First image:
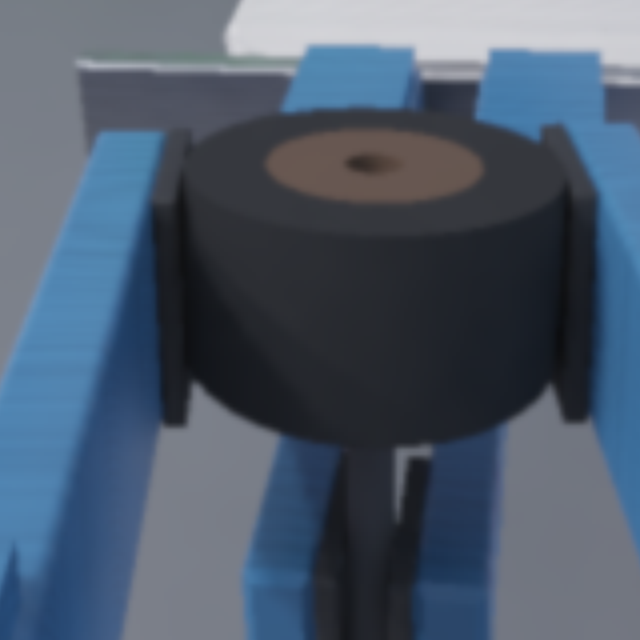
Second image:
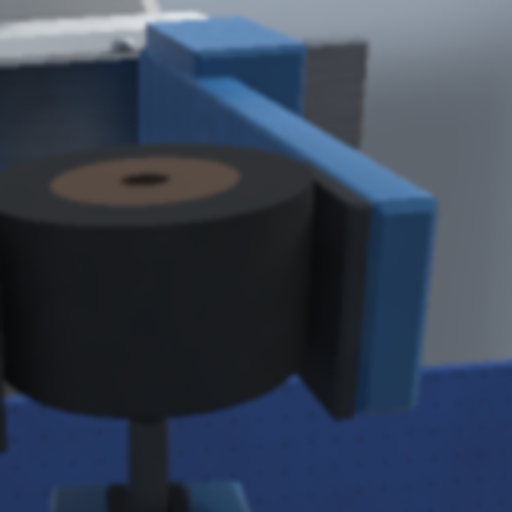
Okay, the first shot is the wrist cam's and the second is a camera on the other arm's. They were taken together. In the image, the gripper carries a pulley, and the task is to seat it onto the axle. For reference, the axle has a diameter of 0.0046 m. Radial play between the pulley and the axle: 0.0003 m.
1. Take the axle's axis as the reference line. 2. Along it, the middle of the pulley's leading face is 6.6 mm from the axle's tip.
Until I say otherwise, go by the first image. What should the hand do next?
It's lined up and straight, so push it straight on.
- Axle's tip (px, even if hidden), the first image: (371, 424)
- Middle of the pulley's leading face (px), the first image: (369, 360)
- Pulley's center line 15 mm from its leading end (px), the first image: (373, 207)
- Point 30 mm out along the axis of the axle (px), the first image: (370, 116)
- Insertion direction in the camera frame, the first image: [0.02, 0.95, 0.31]
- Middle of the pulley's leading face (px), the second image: (149, 358)
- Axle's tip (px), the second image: (147, 415)
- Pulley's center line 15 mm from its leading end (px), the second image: (145, 220)
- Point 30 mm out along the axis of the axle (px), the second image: (147, 135)
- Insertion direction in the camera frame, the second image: [0.04, 0.88, 0.47]
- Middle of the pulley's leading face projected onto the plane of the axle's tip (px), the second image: (149, 415)
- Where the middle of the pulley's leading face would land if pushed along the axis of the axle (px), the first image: (369, 424)
